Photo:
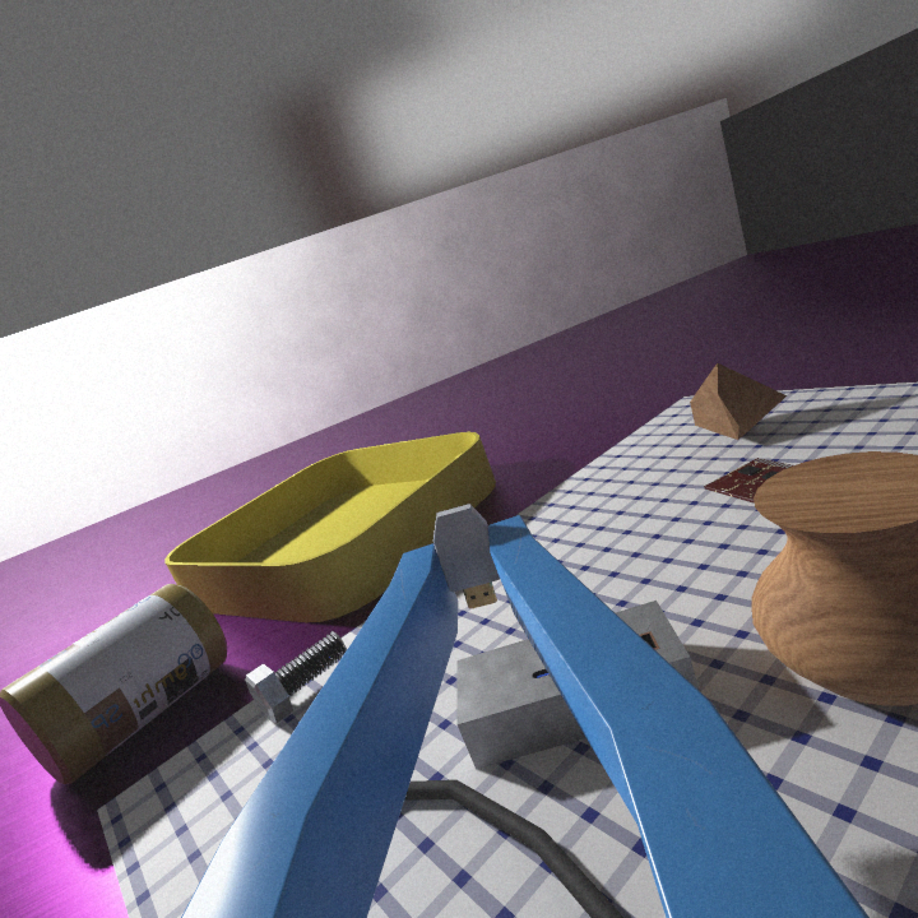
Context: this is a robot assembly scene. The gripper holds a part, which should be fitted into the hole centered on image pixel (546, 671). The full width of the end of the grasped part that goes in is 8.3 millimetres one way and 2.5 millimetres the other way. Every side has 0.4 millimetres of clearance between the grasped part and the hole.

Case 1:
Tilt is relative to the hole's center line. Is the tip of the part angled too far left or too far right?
Too far left
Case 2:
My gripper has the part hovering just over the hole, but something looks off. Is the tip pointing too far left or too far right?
Too far left.
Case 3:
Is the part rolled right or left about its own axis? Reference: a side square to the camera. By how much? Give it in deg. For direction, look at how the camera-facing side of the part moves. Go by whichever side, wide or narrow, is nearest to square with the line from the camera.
7.4° left
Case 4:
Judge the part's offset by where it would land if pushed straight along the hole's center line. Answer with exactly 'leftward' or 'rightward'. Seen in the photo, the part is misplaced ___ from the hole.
leftward
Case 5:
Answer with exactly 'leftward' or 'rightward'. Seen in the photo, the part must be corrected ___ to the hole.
rightward
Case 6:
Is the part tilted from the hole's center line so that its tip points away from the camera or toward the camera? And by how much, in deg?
3.6° toward
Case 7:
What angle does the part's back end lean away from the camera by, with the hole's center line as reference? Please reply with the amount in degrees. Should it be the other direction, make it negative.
3.6
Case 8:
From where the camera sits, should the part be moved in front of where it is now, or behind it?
behind
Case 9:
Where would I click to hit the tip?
(482, 604)
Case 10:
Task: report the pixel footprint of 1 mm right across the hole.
3.4
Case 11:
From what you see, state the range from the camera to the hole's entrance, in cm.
19.8 cm
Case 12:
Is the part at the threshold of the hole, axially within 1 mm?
No
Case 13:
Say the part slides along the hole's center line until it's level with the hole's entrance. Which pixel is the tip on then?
(517, 695)
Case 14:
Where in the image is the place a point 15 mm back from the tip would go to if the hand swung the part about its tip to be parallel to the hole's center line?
(465, 557)
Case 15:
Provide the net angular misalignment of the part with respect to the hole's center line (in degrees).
4.7
